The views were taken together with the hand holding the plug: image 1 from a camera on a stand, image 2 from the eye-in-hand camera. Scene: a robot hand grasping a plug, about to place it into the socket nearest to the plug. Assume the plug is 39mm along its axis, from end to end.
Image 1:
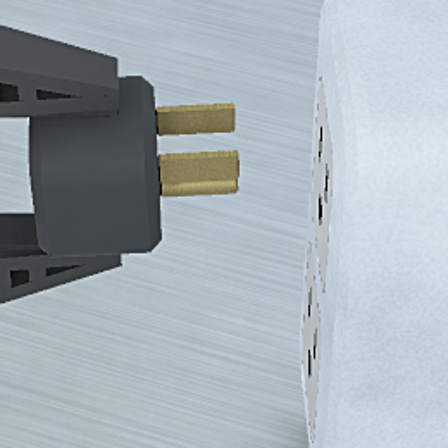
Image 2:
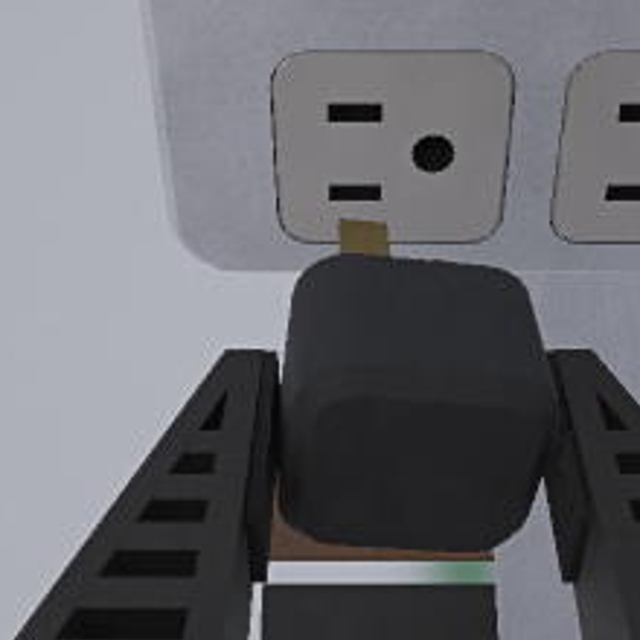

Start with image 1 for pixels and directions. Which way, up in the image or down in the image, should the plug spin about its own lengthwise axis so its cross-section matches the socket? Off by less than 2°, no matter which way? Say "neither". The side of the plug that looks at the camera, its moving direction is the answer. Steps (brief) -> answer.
Across its tip, its midline runs from x=235, y=133 to x=239, y=186
Matched to the socket, that would run from x=235, y=137 to x=239, y=182
So it's rolled about 8° down in the image
So: up
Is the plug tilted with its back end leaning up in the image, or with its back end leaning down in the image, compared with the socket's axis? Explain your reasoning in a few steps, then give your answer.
Tip at x=237, y=159
30 mm back along its center line: x=81, y=167
If it were straight, that would be at x=80, y=162
The difference has a component of 5.6 px down in the image
At about 5.25 px/mm, that's 5.6 / 5.25 = 1.1 mm
Its back end leans asin(1.1 / 30) = 2° that way, so its tip points up in the image
So: down
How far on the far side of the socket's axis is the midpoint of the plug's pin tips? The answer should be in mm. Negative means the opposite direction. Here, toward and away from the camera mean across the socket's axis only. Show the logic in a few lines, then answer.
Image 1: tip at x=237, y=159, socket at x=322, y=185
Image 2: tip at x=393, y=267, socket at x=391, y=154
Let g be the gap along the axis, d the offset away from image 1's camera, and s the offset downward in image 1
s ≈ -5.1 mm
In image 1 it looks 16.2 mm out along the axis: 0.99 g + 0.1 d = 16.2
In image 2 it looks 15.0 mm out along the axis: 0.49 g + 0.72 d - 0.49 s = 15.0
Solving: g = 15.7 mm, d = 6.7 mm
So: 6.7
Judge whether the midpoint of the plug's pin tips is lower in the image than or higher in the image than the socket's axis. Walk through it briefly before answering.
Tip at x=237, y=159, socket at x=322, y=185
Gap along the axis ≈ 15.6 mm
Pushed straight in, it lands at x=318, y=158
Its miss has a component of 26.8 px up in the image
Scale that way ≈ 5.28 px/mm
Offset = 26.8 / 5.28 = 5.1 mm
So: higher
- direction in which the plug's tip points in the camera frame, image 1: [1.00, -0.05, 0.00]
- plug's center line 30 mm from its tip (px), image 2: x=410, y=421
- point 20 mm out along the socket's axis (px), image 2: x=394, y=232
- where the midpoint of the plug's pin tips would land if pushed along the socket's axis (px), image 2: x=390, y=205
